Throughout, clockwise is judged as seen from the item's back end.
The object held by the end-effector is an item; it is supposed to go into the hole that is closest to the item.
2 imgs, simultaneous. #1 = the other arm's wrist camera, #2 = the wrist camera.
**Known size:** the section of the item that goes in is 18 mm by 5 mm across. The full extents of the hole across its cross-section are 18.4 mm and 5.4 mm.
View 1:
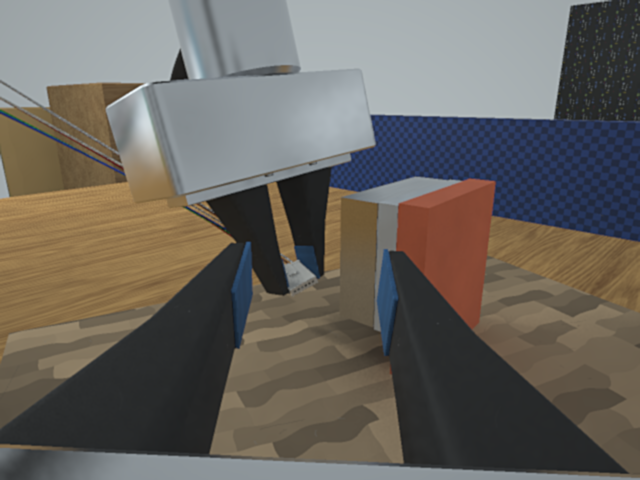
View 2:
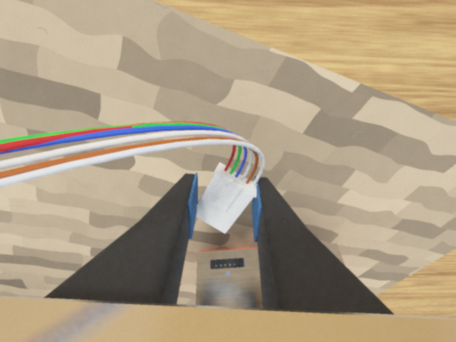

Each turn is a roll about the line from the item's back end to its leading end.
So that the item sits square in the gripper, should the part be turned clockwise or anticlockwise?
anticlockwise
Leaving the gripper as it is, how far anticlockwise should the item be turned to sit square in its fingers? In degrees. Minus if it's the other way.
+16
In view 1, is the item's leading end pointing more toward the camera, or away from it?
toward
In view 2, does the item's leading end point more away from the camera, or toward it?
away
